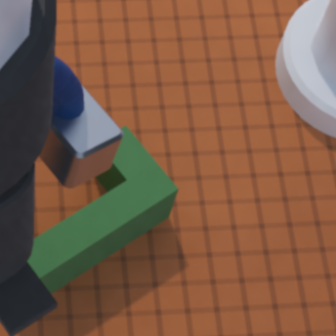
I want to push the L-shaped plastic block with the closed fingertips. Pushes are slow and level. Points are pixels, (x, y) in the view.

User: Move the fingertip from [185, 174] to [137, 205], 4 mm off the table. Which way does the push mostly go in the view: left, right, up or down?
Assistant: left

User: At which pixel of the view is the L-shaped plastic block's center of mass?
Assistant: [99, 220]

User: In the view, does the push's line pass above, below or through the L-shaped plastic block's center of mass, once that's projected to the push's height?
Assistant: Through it

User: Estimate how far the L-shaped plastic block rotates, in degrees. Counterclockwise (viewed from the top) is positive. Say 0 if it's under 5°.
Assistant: 0
